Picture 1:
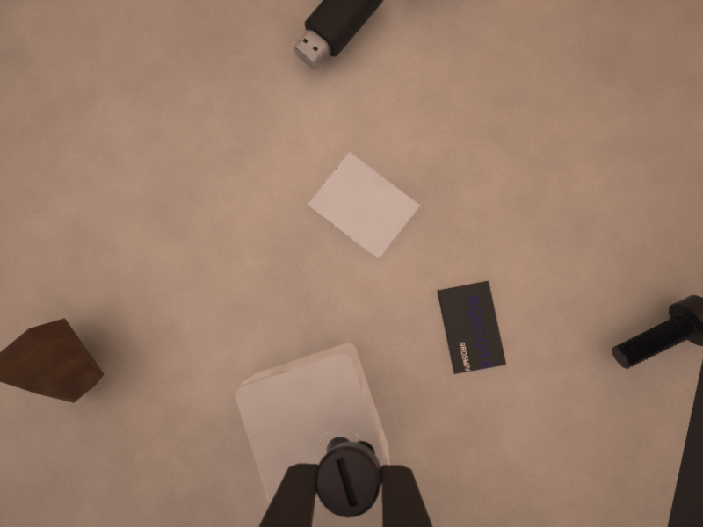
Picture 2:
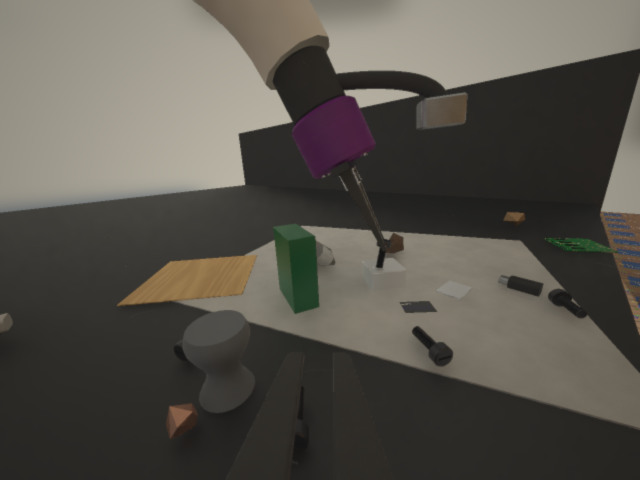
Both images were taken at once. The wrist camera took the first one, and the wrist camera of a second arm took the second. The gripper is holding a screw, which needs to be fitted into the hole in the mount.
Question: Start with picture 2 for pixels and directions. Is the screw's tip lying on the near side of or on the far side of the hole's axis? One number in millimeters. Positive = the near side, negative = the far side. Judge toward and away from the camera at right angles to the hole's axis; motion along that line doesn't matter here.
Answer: 6.8
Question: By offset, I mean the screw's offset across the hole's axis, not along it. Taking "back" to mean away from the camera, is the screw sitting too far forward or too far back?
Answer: too far forward
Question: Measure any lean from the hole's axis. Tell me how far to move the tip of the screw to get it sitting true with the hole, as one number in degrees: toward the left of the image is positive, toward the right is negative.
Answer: -9°
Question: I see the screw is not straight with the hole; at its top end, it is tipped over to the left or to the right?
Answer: It is tipped to the right.
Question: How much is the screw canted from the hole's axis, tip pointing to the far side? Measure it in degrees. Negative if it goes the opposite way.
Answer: -5
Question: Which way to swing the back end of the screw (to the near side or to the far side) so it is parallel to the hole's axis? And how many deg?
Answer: 5° to the near side
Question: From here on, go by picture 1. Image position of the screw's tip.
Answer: (362, 454)
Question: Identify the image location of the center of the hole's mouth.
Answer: (340, 450)
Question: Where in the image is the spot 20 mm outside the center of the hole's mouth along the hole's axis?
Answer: (333, 478)
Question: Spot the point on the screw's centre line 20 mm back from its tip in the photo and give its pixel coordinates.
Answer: (353, 470)
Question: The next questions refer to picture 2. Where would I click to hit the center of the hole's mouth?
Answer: (379, 266)
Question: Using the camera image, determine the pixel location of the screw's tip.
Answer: (379, 267)
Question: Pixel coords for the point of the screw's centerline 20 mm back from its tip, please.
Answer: (382, 250)
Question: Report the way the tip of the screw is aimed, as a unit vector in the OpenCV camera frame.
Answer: [-0.12, 0.96, 0.24]
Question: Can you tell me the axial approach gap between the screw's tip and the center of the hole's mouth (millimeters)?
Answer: 2.1
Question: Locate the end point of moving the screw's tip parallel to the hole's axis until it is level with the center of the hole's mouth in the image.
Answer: (379, 269)
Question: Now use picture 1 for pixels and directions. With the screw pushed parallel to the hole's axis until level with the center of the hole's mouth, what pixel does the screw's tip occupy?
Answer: (362, 452)
